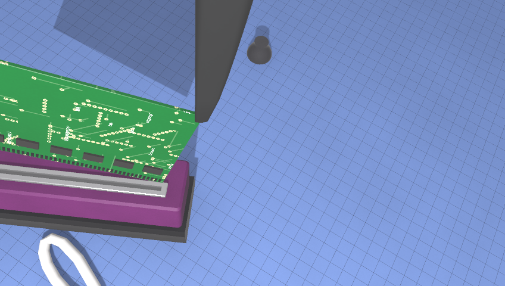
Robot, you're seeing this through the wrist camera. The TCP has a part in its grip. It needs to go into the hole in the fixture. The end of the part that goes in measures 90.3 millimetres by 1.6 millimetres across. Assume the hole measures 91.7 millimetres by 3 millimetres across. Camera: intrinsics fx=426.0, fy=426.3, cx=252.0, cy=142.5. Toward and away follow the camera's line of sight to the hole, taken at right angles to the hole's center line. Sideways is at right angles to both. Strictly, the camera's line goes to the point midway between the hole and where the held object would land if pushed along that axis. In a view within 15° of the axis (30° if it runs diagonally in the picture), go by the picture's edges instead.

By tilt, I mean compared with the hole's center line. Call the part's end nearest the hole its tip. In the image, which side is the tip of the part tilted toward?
Left
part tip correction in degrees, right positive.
13
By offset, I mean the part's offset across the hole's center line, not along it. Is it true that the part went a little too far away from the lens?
No
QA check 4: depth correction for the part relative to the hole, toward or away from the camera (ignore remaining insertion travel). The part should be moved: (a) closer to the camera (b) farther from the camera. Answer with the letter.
b
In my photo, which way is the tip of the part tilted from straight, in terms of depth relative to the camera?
Away from the camera
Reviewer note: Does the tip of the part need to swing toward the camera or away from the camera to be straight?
The tip needs to swing 13° toward the camera.
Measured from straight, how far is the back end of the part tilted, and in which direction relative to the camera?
13°, toward the camera
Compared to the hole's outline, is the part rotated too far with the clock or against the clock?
against
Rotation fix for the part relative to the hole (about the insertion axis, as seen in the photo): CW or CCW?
CW
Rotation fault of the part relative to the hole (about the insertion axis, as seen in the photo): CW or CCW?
CCW
